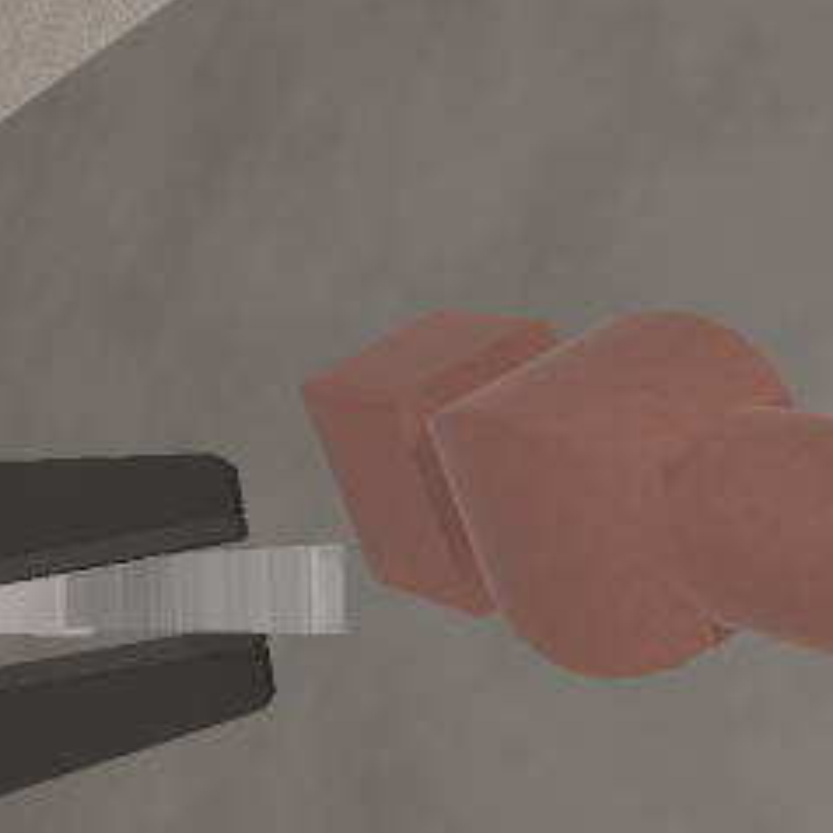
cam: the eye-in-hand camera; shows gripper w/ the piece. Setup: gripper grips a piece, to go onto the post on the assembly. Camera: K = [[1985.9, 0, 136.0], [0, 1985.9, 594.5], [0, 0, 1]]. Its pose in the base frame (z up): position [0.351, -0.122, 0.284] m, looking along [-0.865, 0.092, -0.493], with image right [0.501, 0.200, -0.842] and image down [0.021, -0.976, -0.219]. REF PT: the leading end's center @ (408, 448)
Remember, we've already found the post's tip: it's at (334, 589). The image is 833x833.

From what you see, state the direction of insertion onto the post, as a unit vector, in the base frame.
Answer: [-0.99, 0.00, -0.13]
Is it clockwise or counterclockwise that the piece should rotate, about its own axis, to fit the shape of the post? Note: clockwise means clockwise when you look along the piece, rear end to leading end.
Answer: clockwise
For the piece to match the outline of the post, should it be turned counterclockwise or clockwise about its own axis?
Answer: clockwise
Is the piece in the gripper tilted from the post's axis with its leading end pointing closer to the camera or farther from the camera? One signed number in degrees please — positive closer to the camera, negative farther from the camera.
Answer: -1
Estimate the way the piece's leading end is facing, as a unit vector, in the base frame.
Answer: [-0.98, 0.18, -0.10]
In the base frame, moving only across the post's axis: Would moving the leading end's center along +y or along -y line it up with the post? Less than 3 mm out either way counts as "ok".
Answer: -y
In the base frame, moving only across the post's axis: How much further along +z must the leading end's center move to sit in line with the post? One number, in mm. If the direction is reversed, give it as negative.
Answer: -2.2
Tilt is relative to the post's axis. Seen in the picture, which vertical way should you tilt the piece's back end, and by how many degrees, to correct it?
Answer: Up, 10°
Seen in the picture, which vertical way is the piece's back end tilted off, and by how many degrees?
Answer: Down, 10°
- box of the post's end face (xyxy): [318, 547, 349, 630]
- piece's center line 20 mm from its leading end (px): (575, 482)
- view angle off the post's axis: 28°
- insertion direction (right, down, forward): [-0.39, 0.01, 0.92]
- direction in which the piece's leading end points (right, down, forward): [-0.37, -0.17, 0.91]
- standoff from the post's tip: 11.0 mm
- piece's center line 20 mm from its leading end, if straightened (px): (579, 422)
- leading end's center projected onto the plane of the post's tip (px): (331, 459)
